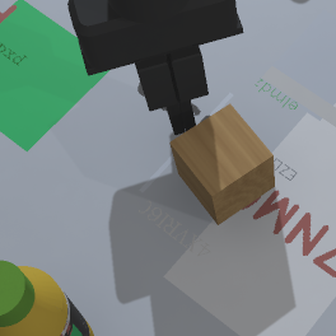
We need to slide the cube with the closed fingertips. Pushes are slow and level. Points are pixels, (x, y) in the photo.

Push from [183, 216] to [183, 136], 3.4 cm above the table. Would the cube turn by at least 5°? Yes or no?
Yes
